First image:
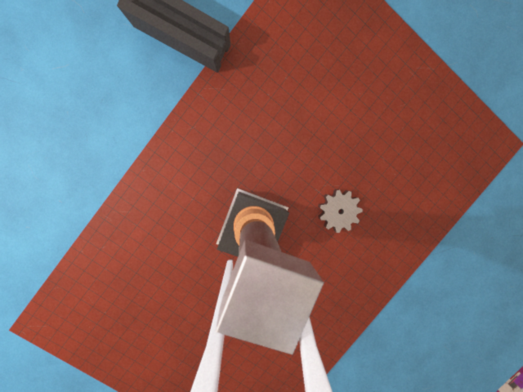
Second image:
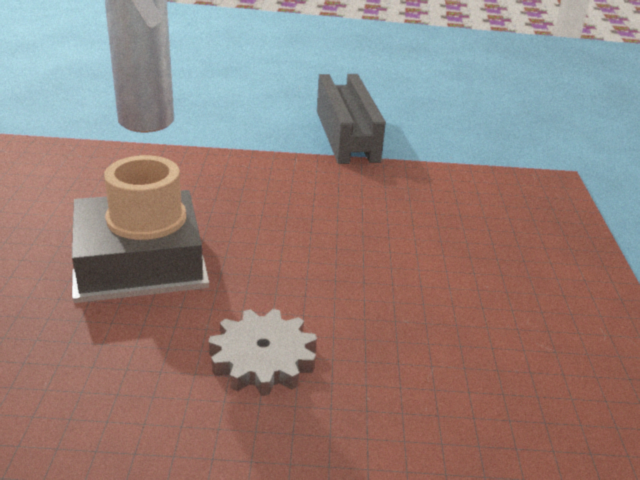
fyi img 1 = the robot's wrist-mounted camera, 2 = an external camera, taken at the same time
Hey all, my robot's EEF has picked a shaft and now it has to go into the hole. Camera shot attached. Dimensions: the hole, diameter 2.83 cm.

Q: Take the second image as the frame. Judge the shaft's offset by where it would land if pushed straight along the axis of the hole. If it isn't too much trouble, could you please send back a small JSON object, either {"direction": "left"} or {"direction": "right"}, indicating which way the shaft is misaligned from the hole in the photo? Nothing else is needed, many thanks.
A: {"direction": "right"}

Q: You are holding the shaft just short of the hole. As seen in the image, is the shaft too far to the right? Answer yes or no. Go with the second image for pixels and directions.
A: Yes

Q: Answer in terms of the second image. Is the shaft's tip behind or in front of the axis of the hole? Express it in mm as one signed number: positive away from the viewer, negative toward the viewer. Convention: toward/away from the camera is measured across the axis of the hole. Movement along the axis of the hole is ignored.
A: 1.8

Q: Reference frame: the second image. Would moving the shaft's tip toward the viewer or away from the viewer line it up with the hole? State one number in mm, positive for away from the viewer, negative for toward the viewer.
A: -1.8
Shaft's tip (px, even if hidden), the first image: [256, 237]
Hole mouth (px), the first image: [255, 233]
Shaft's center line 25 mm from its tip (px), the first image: [258, 247]
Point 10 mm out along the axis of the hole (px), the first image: [255, 236]
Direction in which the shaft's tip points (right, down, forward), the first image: [-0.08, -0.13, 0.99]
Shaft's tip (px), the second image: [146, 122]
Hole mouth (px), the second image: [142, 171]
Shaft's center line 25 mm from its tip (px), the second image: [142, 75]
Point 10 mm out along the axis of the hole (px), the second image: [140, 154]
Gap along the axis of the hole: 26.8 mm
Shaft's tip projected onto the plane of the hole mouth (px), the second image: [150, 169]
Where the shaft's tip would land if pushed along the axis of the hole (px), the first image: [255, 228]
